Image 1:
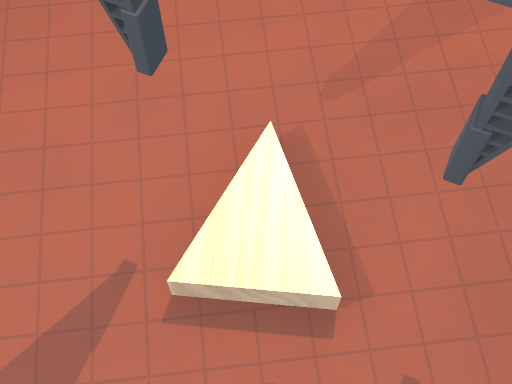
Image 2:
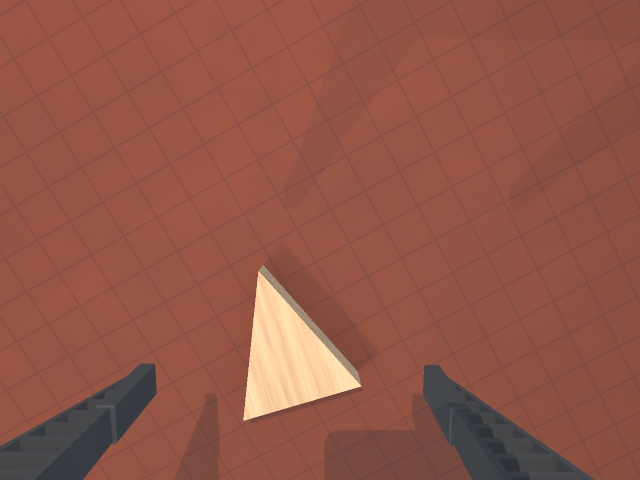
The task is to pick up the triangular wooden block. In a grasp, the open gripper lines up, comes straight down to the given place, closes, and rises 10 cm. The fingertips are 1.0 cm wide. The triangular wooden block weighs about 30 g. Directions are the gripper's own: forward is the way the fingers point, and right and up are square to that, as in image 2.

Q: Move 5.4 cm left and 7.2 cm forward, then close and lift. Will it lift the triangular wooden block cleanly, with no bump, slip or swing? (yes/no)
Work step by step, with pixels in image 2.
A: Open fingertips: [113, 320] and [295, 321]
Their height above the table: 0.9 cm
Way in: a finger hits the triangular wooden block at [295, 337].
Answer: no

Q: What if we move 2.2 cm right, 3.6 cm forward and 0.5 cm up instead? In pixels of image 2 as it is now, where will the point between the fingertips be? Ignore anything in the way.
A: [341, 334]

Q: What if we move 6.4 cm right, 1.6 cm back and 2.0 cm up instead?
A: [469, 347]
